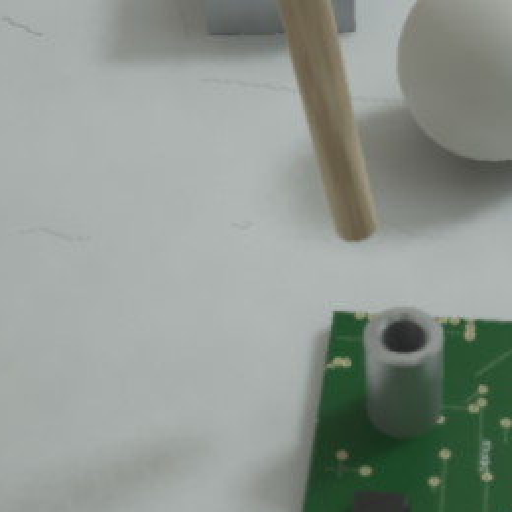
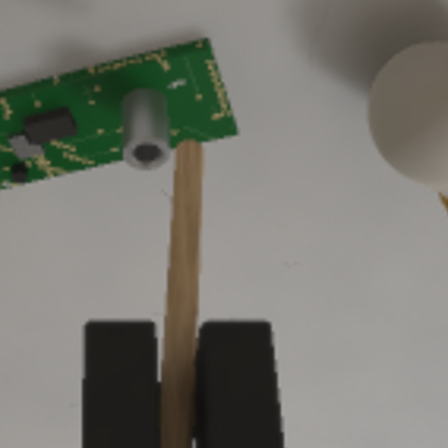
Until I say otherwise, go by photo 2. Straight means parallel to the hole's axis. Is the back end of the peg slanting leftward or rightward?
It slants leftward.

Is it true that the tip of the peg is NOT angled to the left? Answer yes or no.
yes

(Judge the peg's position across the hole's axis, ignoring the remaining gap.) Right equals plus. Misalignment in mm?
8.4 mm

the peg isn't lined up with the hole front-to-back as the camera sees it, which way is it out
forward, toward the camera

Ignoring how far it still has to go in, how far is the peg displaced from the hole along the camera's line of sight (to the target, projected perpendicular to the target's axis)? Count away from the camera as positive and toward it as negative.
-8.6 mm

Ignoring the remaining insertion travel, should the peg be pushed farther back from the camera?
Yes.

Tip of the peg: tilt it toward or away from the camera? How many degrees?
Toward, 6°

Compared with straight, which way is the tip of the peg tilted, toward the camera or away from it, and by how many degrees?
Away from the camera, 6°

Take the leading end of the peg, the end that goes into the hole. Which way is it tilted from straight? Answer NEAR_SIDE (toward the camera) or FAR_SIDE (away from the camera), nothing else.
FAR_SIDE
